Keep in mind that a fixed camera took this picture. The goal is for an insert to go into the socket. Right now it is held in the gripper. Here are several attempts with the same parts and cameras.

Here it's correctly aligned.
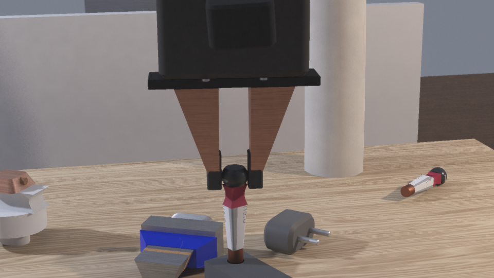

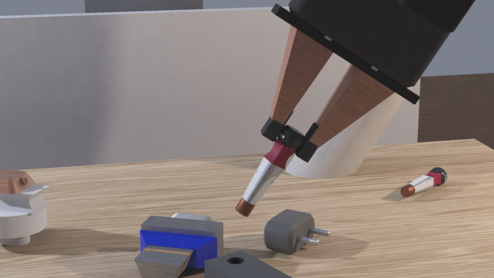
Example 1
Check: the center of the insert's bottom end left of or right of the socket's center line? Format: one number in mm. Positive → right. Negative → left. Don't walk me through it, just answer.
3.9
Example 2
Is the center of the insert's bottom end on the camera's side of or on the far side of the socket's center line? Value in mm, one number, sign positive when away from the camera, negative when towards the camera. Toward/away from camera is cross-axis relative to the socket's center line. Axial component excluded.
0.3
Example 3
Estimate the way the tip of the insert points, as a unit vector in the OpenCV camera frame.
[-0.54, 0.83, 0.15]

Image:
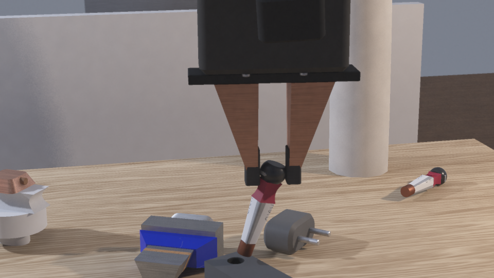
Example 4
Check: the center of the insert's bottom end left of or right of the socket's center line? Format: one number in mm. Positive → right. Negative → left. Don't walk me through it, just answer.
5.3
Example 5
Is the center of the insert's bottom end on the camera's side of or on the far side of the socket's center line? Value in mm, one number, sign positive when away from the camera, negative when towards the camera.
-0.9
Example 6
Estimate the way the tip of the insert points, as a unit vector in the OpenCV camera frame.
[-0.32, 0.92, 0.23]

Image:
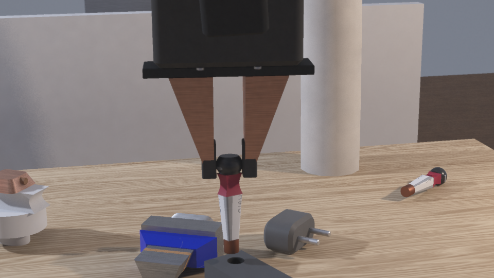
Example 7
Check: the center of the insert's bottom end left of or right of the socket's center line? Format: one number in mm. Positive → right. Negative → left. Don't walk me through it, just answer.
-2.6
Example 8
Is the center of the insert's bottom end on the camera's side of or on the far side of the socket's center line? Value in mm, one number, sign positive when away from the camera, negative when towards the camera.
-0.2
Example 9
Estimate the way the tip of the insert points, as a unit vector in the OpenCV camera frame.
[0.02, 0.98, 0.18]

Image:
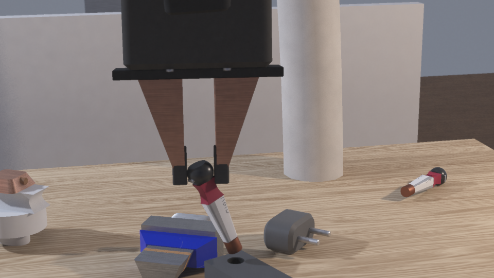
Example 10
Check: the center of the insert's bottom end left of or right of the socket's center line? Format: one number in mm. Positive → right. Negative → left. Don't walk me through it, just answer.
-0.1
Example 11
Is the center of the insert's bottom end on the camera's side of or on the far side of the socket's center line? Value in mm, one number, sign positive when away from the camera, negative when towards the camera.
0.0
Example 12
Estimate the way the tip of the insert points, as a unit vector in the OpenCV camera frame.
[0.38, 0.88, 0.28]

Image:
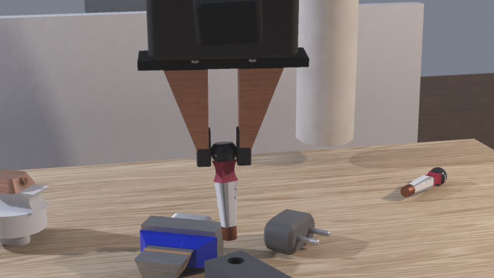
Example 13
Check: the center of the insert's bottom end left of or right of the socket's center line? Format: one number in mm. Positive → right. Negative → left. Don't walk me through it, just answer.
-3.7
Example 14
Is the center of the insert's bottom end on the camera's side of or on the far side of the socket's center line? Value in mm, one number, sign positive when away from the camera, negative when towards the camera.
6.6
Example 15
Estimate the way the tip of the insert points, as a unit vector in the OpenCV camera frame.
[0.06, 0.99, 0.13]

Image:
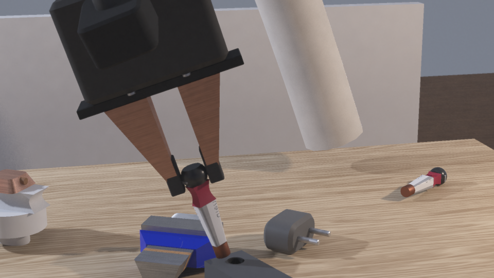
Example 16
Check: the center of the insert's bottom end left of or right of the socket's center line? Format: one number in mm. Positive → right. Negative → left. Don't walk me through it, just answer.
-7.7
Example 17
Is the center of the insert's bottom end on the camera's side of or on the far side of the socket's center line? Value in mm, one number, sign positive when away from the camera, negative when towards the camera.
-0.6
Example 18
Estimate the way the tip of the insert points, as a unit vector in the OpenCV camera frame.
[0.31, 0.91, 0.28]

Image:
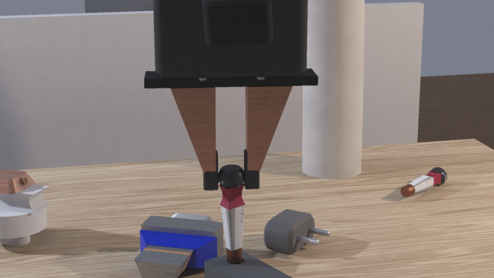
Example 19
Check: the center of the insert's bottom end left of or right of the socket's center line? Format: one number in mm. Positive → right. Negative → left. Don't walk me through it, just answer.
-0.7
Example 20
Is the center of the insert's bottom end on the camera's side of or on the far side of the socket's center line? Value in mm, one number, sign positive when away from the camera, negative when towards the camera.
-1.3
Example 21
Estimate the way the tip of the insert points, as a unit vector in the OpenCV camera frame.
[0.03, 0.95, 0.32]
